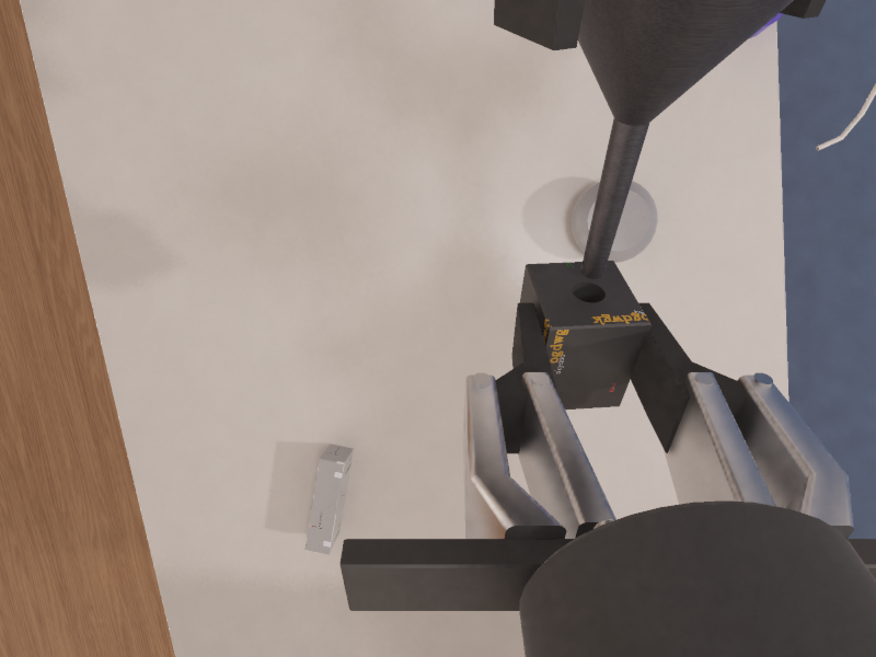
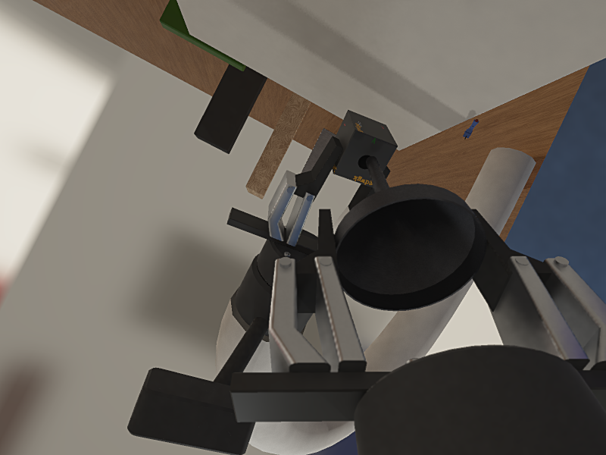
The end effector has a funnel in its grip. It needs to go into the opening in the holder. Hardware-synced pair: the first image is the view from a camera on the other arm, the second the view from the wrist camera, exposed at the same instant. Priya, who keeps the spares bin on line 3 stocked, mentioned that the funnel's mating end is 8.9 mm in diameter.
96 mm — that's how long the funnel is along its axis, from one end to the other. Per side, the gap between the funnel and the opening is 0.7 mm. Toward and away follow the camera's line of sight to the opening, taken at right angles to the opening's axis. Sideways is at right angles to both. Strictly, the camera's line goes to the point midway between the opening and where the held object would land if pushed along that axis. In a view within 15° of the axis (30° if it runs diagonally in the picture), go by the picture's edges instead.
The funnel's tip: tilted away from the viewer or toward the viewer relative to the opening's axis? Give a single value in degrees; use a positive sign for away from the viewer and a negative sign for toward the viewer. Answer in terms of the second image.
0.0

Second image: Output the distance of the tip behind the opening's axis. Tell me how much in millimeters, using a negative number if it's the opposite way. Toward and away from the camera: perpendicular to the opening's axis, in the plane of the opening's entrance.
-2

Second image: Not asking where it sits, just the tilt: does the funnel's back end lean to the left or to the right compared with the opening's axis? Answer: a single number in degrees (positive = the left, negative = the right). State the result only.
0.2
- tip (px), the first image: [592, 272]
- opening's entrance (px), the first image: [588, 292]
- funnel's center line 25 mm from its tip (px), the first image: [610, 200]
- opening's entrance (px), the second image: [365, 162]
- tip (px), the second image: [371, 161]
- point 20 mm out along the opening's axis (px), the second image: [370, 176]
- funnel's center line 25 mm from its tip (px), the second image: [378, 179]
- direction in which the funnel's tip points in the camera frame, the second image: [-0.01, -0.59, 0.81]
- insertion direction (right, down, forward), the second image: [-0.01, -0.59, 0.81]
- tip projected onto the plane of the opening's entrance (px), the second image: [370, 157]
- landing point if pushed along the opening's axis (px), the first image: [588, 284]

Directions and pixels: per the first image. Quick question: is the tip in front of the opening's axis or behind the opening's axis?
behind

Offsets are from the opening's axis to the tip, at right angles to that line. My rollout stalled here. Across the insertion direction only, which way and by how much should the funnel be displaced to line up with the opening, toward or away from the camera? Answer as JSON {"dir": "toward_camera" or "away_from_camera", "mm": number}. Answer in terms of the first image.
{"dir": "toward_camera", "mm": 4}
